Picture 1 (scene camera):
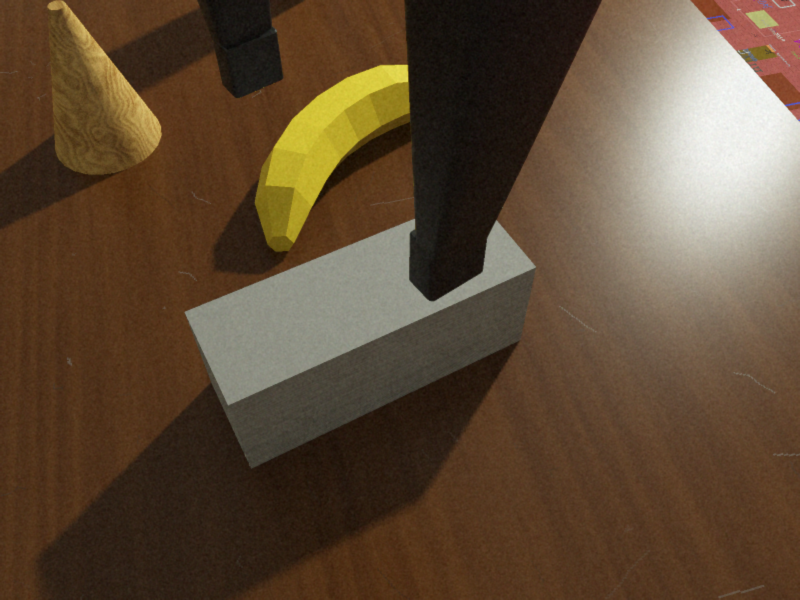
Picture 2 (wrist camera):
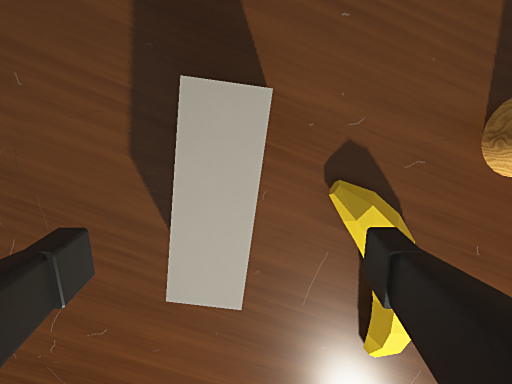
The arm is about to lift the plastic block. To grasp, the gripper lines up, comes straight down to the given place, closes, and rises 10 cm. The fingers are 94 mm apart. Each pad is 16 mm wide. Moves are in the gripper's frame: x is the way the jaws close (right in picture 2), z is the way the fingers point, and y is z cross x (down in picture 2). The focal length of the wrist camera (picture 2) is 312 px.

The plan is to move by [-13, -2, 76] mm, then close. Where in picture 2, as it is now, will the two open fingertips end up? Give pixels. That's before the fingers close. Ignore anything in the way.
[136, 187] and [298, 187]

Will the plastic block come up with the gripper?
Yes.

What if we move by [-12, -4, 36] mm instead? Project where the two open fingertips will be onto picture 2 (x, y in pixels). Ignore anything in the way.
[105, 207] and [311, 207]

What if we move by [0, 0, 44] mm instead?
[139, 210] and [334, 209]

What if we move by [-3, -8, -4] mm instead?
[73, 234] and [361, 234]

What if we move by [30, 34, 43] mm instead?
[202, 274] and [388, 274]

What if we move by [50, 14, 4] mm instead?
[238, 281] and [492, 280]

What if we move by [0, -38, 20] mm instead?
[103, 134] and [356, 134]

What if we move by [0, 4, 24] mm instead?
[122, 235] and [344, 234]
